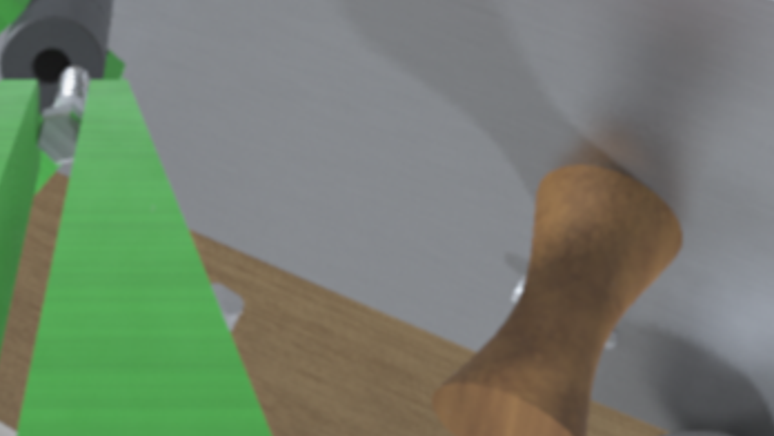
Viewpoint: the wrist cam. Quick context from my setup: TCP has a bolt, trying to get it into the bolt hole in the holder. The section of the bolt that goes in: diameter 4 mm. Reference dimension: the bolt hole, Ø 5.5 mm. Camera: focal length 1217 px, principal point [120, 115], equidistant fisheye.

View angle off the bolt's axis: 18.8°
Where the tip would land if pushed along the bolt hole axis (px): [79, 63]
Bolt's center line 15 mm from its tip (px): [67, 118]
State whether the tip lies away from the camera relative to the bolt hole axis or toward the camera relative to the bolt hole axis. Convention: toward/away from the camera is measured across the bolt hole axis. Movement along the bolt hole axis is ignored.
Toward
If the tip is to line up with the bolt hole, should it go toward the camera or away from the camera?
Away
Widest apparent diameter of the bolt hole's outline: 39 px
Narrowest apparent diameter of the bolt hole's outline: 36 px
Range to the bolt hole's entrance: 17.2 cm
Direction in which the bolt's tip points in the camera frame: [0.03, -0.34, 0.94]
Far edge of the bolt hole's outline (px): [47, 84]
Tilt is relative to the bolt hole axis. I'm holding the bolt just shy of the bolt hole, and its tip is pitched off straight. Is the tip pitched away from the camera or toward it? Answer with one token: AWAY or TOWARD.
AWAY
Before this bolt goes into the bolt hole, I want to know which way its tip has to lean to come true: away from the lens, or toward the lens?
Toward the lens
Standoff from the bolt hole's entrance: 7.0 mm
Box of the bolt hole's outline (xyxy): [32, 48, 71, 85]
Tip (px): [75, 80]
